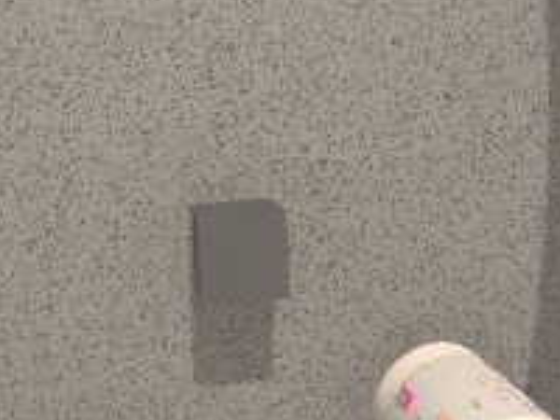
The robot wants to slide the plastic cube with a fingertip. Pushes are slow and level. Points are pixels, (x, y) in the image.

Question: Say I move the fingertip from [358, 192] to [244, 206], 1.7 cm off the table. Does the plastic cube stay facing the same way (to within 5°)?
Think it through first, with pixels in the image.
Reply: In the image, it goes mostly left.
The center of mass is at [238, 249].
The push's line passes above the center of mass.
Pushing left, above the center of mass, turns it counterclockwise.
Answer: No.
